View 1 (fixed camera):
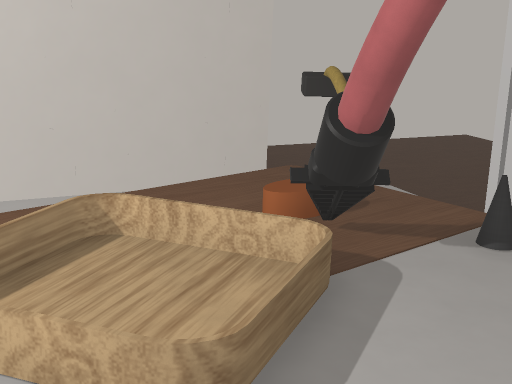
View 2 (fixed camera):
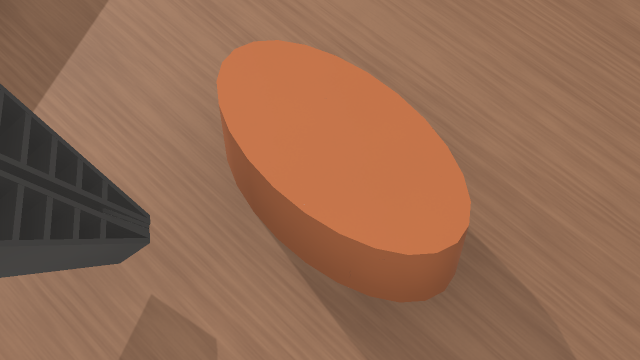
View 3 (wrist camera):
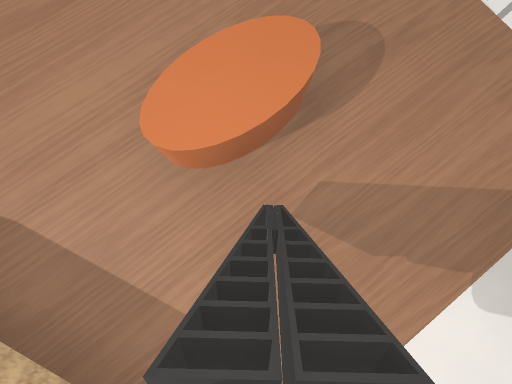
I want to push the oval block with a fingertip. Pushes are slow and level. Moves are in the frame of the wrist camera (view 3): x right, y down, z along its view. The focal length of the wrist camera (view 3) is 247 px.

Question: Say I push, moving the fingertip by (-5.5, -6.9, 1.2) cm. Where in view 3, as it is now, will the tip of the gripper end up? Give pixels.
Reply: (181, 102)

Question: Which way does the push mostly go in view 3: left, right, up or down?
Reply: up

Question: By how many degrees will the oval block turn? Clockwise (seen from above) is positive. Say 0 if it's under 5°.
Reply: 42
